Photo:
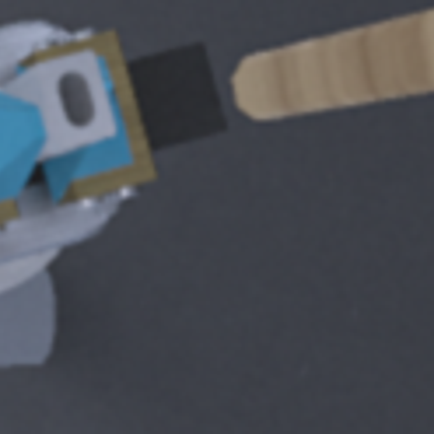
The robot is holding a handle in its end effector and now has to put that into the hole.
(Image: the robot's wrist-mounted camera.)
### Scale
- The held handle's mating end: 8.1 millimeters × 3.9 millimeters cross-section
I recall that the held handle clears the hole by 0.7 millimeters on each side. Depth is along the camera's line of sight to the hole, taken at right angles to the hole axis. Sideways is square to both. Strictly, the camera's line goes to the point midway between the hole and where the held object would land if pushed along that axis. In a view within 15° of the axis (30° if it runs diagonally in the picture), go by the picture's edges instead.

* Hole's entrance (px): x=76, y=99
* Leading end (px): x=243, y=90
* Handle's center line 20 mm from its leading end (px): x=314, y=75
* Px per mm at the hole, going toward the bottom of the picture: 6.0
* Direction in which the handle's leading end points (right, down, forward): [-0.36, 0.00, 0.93]
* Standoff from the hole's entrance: 67.0 mm
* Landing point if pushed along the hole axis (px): x=109, y=138
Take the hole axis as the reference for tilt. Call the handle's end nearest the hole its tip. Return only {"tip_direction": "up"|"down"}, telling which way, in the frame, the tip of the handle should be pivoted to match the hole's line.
{"tip_direction": "down"}
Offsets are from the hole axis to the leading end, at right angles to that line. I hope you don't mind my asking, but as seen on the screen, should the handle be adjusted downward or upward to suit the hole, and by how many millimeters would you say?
Upward, 8.1 mm
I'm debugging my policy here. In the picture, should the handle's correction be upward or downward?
Upward
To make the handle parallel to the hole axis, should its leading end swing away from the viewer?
Yes
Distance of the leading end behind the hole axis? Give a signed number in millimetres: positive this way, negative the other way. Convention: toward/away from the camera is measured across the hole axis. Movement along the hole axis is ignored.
2.7
